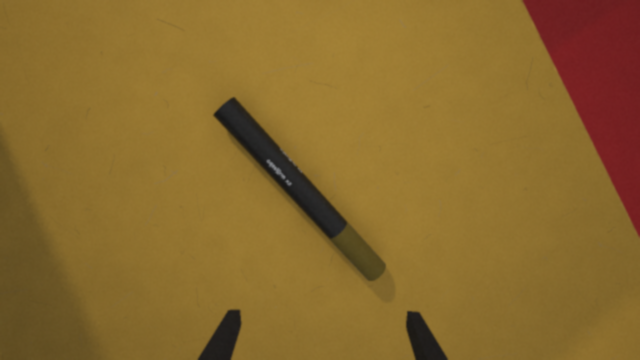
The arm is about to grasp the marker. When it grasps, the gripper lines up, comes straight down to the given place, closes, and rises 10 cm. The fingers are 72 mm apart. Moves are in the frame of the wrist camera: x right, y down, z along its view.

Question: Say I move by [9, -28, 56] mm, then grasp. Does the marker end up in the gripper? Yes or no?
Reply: No

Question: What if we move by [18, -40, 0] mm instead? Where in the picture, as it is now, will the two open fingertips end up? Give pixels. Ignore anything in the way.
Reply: [283, 224] and [449, 225]
